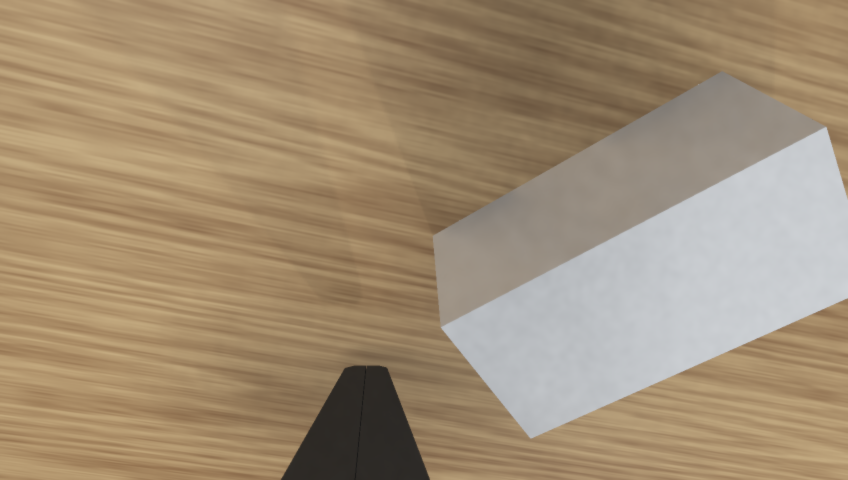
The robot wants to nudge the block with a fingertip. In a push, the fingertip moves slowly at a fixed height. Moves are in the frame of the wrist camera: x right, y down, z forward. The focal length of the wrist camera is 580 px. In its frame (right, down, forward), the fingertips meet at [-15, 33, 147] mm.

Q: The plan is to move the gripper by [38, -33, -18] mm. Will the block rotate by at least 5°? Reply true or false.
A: true
